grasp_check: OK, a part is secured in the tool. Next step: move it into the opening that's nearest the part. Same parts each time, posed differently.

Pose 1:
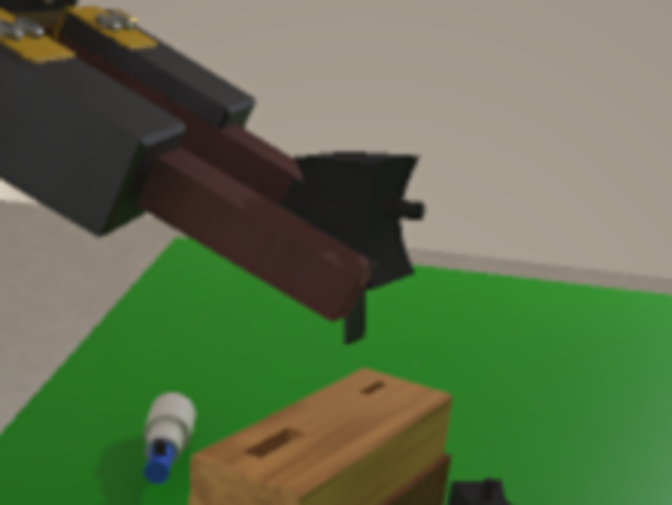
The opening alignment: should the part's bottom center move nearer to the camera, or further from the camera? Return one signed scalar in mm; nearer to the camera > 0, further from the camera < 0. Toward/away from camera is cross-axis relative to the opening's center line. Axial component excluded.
2
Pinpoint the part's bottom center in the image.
(354, 341)
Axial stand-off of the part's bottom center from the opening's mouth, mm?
10 mm

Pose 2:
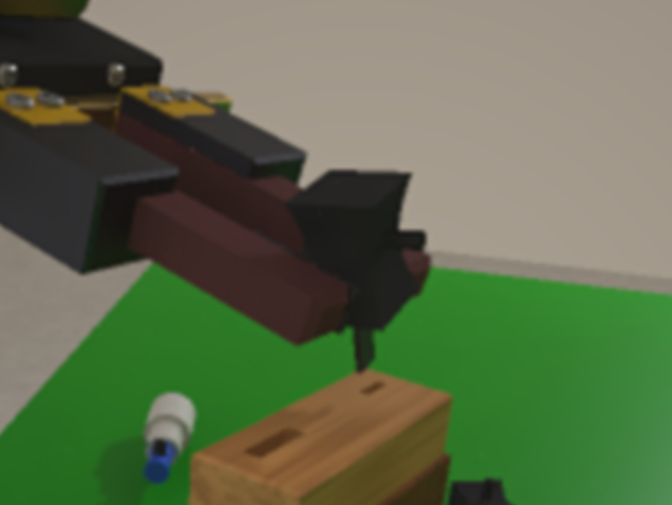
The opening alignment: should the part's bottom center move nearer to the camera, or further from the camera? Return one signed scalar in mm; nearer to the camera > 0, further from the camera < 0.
-4
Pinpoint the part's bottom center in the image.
(366, 365)
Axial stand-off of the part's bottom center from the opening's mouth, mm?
6 mm

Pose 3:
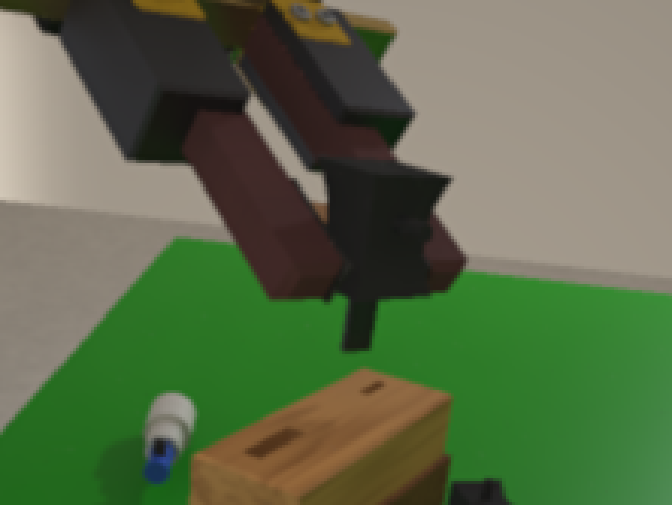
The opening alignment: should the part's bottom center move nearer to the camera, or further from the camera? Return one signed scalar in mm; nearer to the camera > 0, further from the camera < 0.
-1
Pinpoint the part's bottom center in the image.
(355, 350)
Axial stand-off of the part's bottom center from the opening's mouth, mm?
9 mm

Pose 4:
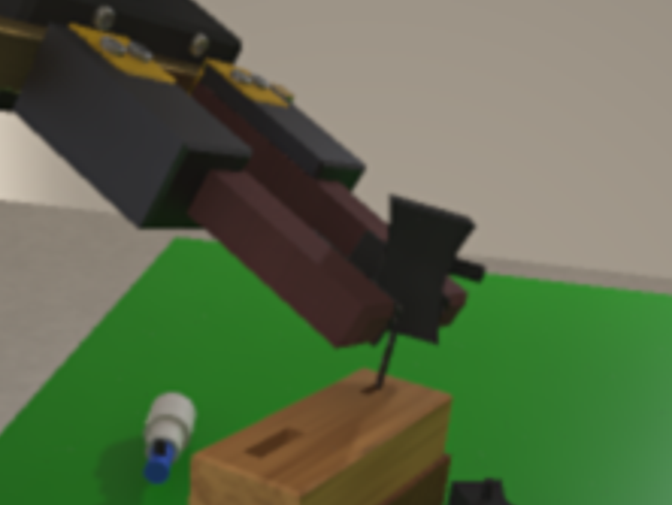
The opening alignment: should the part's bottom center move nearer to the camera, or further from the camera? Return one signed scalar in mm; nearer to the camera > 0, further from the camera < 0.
-2
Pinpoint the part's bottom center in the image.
(378, 385)
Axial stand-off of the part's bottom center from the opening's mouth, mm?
2 mm

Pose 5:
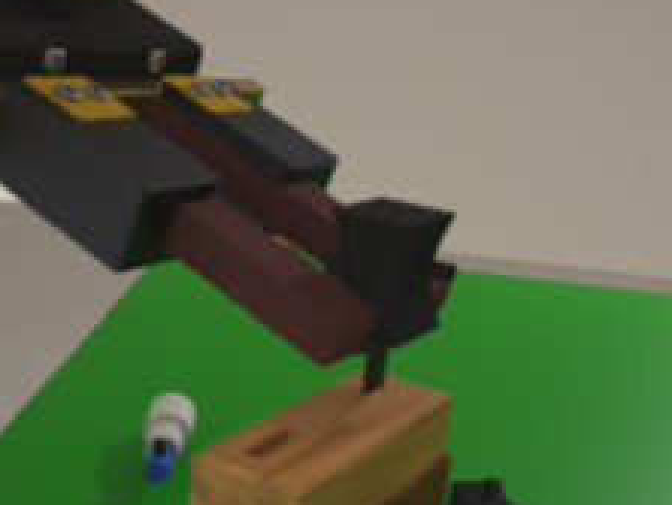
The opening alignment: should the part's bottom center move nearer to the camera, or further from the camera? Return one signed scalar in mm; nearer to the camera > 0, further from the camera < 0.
0
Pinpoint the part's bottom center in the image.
(373, 387)
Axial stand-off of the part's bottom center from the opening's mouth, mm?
0 mm

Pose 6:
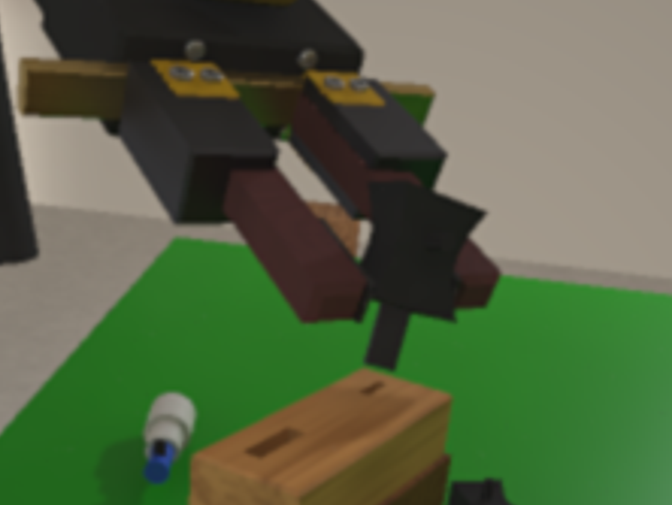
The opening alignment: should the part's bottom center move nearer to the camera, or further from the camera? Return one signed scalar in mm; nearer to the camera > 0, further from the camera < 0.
5
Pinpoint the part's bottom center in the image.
(378, 367)
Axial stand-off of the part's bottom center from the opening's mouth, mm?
3 mm

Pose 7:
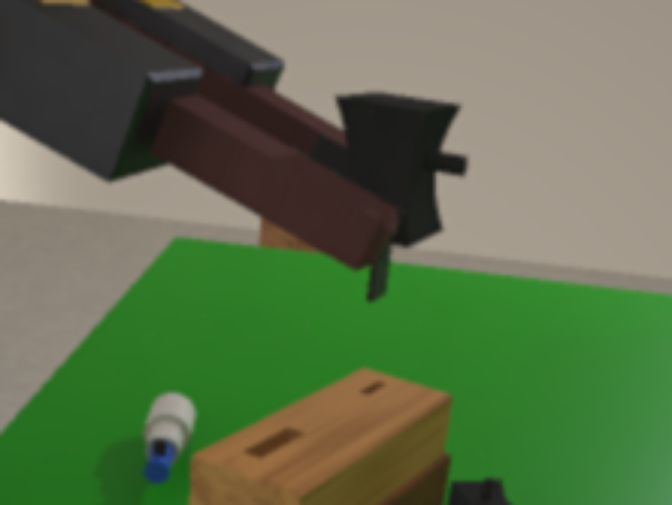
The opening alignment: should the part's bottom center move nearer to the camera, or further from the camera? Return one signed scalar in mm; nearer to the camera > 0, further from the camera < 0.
-5
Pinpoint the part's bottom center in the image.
(376, 297)
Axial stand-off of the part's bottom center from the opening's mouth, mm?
22 mm

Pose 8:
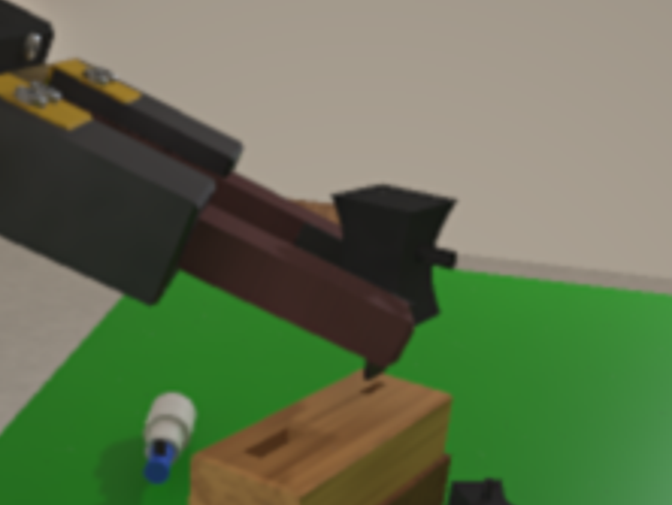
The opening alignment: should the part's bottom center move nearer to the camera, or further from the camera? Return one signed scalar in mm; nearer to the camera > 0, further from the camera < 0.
0
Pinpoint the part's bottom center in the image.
(373, 376)
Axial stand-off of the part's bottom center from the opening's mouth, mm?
3 mm
